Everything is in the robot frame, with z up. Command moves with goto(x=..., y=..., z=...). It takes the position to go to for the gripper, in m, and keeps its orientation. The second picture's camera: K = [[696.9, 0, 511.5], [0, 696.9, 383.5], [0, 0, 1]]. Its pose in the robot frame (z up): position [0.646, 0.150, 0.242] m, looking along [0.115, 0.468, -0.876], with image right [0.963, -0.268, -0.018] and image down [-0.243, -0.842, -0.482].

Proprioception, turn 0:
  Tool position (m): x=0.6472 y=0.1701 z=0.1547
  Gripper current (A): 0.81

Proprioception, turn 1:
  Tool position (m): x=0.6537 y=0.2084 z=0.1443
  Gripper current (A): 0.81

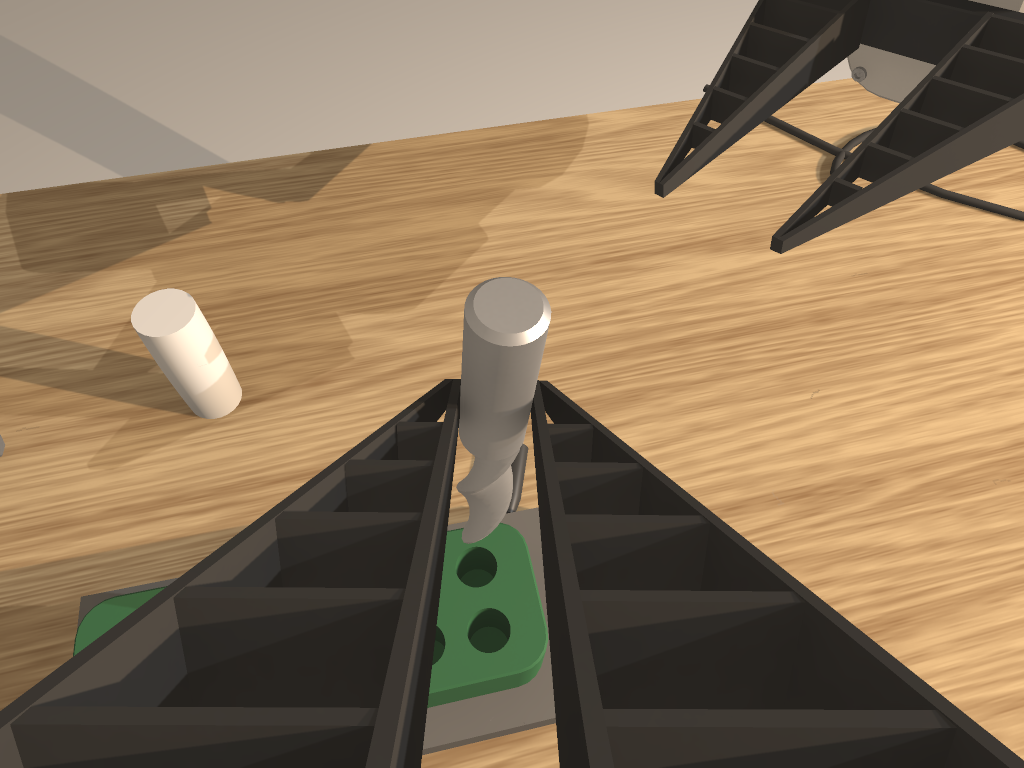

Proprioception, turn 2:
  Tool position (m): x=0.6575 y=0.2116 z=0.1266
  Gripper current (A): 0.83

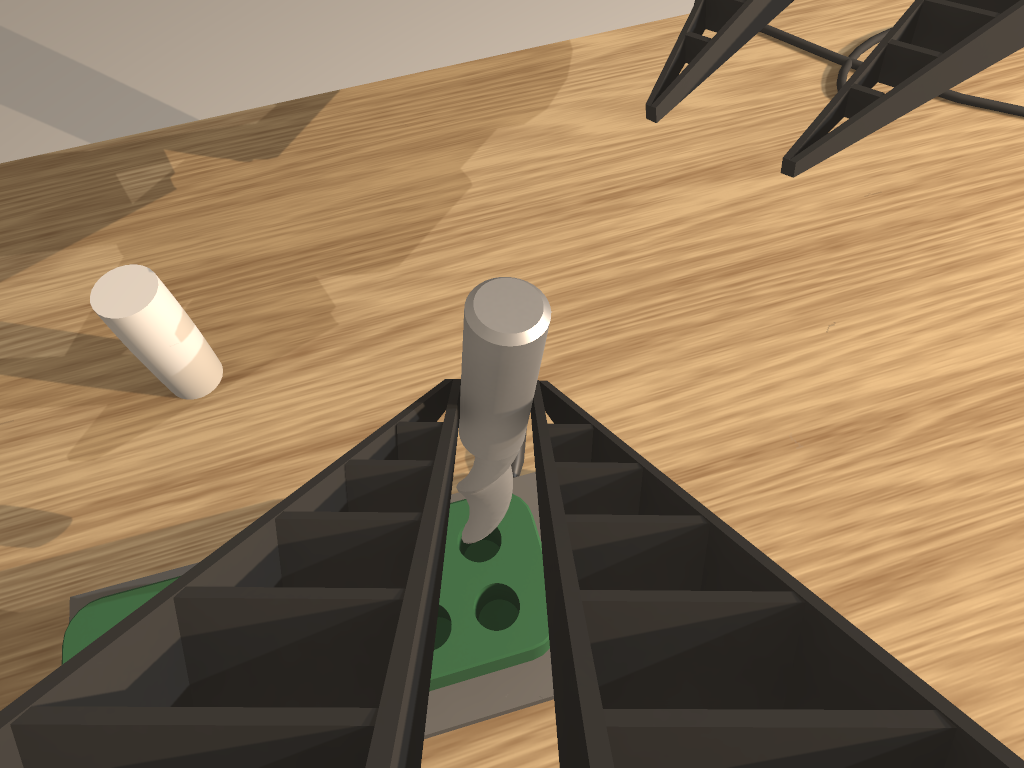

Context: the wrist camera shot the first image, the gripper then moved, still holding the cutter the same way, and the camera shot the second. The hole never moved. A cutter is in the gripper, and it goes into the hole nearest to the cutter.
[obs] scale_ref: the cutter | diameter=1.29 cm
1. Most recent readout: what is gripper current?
0.83 A
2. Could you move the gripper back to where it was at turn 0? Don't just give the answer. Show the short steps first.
Now at x=0.6575 y=0.2116 z=0.1266
Move by x=-0.0103 y=-0.0415 z=0.0281
x: 0.6575 - 0.0103 = 0.6472
y: 0.2116 - 0.0415 = 0.1701
z: 0.1266 + 0.0281 = 0.1547
=> goto(x=0.6472, y=0.1701, z=0.1547)
